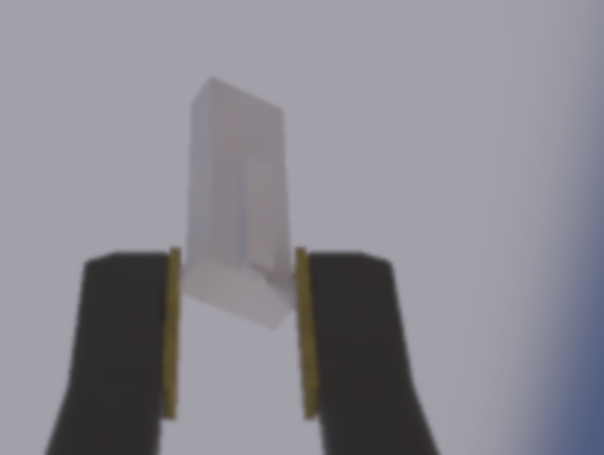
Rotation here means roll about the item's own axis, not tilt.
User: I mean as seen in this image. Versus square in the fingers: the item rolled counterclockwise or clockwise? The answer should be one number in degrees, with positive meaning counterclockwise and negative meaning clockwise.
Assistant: -29.5

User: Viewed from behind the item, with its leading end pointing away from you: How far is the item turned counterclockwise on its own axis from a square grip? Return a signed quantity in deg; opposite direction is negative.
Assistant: -29.5

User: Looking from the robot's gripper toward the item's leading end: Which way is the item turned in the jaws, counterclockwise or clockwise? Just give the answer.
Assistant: clockwise

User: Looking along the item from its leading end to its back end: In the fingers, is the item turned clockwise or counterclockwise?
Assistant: counterclockwise
